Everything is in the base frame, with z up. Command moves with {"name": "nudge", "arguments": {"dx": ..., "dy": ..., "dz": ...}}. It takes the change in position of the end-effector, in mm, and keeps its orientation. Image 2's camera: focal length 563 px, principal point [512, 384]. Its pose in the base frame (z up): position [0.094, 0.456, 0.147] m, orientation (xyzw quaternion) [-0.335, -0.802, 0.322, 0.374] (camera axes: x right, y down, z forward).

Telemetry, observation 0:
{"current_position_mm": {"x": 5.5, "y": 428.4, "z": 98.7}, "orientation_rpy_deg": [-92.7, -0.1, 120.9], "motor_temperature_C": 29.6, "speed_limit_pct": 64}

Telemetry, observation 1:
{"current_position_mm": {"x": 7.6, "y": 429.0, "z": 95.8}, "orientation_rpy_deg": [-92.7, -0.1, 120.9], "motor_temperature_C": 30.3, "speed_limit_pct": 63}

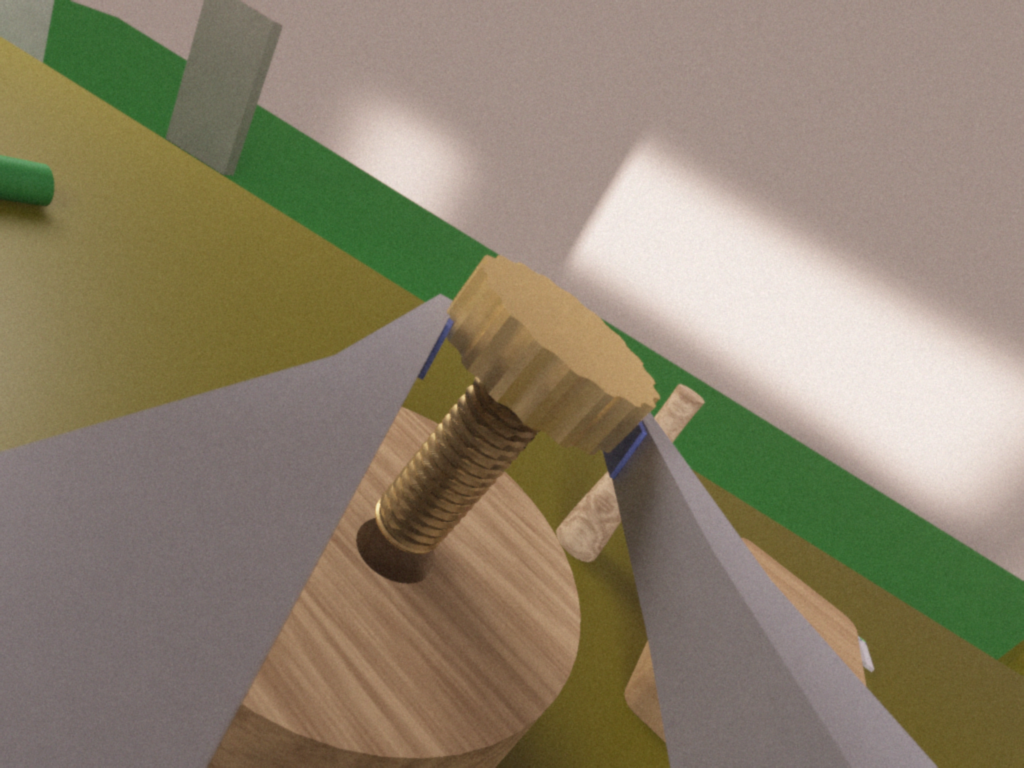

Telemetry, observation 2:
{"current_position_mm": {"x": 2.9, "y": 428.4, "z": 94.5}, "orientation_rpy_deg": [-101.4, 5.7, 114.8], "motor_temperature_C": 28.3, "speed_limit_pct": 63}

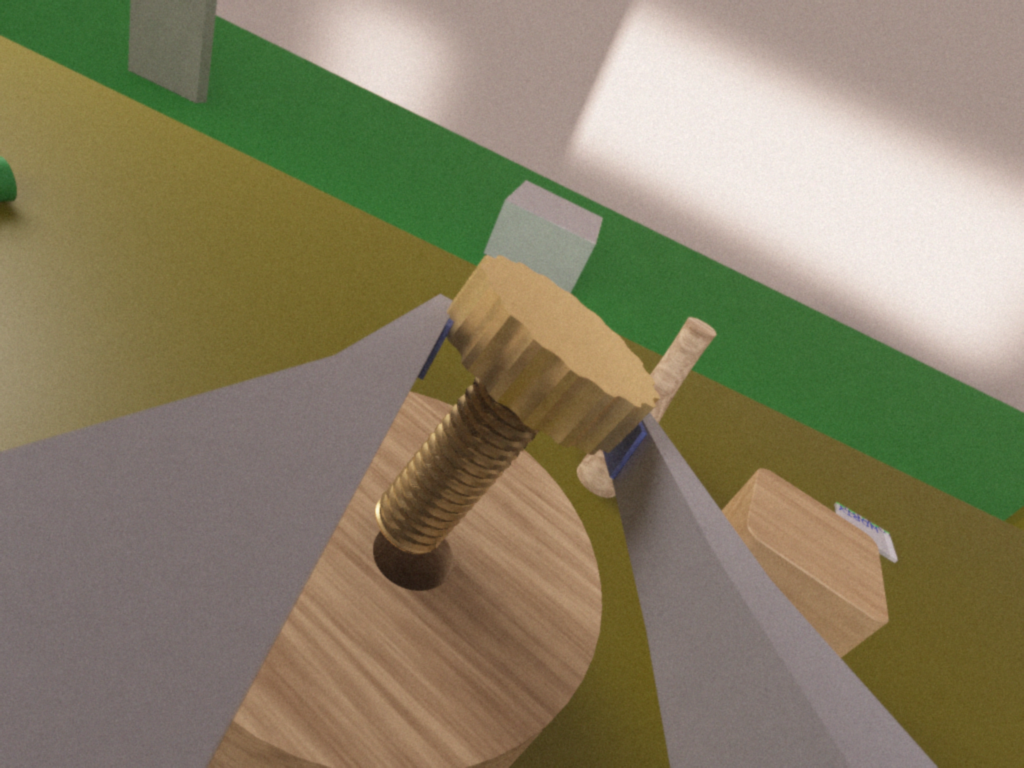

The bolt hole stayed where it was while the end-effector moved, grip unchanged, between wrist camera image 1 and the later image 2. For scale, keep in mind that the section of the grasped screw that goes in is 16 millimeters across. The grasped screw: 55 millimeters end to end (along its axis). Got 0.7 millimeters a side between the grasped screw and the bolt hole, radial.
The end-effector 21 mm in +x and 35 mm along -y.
{"name": "nudge", "arguments": {"dx": 21.0, "dy": -35.0, "dz": 0.0}}
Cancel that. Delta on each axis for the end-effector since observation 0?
{"x": -2.6, "y": 0.0, "z": -4.2}
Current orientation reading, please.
[-101.4, 5.7, 114.8]
